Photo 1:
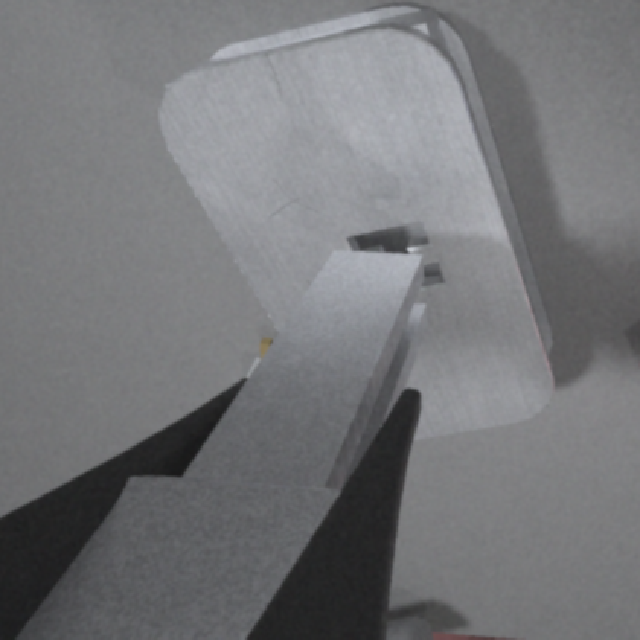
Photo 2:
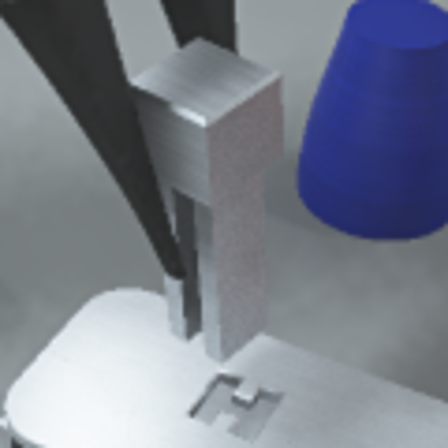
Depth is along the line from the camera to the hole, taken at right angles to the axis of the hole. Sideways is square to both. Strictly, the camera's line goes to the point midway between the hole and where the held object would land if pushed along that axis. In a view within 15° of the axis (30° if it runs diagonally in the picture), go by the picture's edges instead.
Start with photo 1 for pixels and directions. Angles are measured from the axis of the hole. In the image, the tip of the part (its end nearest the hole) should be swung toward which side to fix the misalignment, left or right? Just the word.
left
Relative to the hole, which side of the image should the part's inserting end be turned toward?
Left
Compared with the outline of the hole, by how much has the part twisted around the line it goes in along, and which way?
Clockwise, 15°.
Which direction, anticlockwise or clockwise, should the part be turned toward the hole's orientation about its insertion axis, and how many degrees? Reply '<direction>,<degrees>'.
anticlockwise,15
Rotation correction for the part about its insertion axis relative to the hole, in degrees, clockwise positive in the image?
-15
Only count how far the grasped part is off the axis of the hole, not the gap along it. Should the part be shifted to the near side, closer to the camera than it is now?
No
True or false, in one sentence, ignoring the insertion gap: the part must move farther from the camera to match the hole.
True, it must move farther from the camera.
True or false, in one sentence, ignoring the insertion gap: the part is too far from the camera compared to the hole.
False, it is not too far from the camera.
